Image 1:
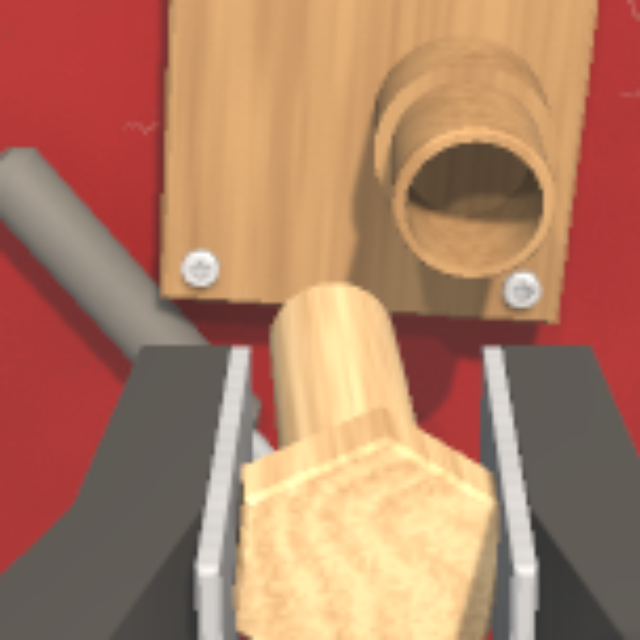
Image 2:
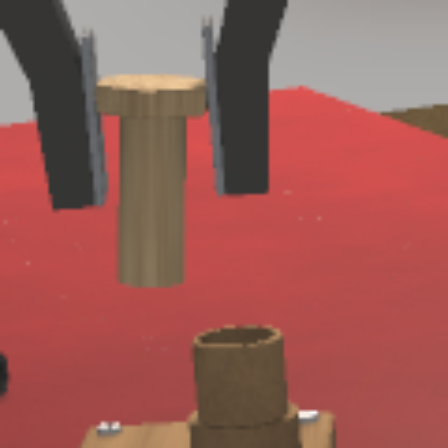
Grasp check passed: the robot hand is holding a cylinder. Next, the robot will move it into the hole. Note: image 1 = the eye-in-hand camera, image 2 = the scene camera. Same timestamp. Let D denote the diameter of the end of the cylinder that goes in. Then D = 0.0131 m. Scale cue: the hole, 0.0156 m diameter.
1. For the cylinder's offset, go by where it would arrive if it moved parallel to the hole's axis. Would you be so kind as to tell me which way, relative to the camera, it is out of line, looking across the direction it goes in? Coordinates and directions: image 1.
Away from the camera

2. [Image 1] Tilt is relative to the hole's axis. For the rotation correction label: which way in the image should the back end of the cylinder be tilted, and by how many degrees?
Left, 6°

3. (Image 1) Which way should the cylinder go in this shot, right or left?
It should go right.

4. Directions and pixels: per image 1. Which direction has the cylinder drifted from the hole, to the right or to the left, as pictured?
It has drifted to the left.
